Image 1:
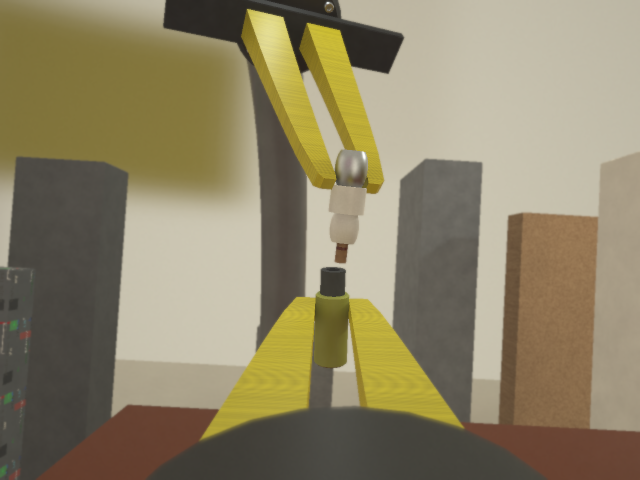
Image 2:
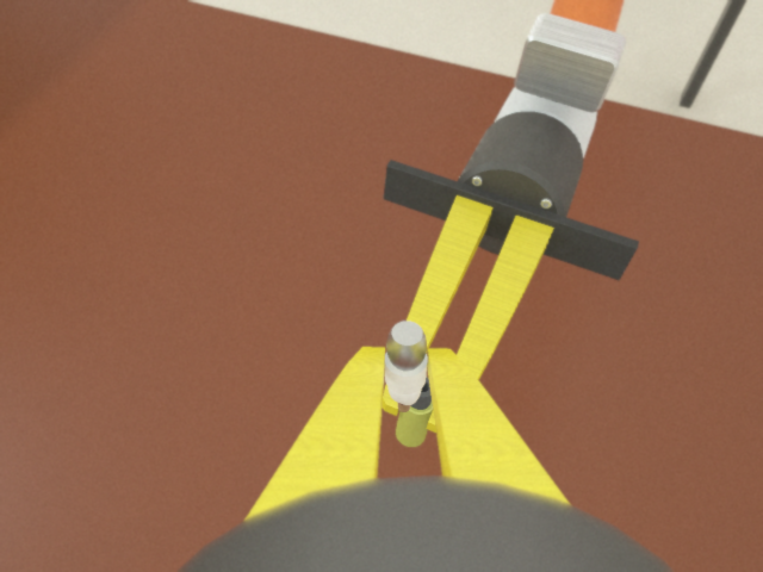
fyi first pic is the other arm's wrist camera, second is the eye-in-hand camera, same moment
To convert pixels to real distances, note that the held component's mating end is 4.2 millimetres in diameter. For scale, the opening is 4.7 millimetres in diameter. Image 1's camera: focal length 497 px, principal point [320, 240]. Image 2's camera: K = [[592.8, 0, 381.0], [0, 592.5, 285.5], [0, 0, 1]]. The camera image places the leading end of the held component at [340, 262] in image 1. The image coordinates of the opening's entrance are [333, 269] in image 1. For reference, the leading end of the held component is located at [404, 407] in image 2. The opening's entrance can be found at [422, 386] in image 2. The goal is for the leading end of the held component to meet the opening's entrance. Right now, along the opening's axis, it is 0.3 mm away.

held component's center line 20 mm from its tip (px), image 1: [346, 207]
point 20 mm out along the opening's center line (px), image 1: [335, 211]
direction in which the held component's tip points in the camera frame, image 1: [-0.11, 0.99, 0.12]
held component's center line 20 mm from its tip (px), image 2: [405, 373]
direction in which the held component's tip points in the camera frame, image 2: [0.00, 0.67, 0.74]
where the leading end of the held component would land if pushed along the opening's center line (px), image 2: [403, 407]
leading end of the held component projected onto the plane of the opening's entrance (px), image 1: [340, 263]
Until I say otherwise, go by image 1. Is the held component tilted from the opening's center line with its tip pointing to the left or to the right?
left
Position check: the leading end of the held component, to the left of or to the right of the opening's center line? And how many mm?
2.4 mm right
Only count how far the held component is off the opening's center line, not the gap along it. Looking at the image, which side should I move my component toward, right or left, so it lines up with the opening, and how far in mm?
Left, 2.4 mm
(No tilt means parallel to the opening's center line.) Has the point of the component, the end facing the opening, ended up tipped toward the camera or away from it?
Toward the camera
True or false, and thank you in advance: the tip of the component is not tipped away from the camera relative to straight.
True
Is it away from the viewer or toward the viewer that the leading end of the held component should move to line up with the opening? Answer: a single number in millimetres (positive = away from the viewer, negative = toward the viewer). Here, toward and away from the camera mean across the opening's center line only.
-10.7
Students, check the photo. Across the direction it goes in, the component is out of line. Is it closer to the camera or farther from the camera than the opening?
Farther
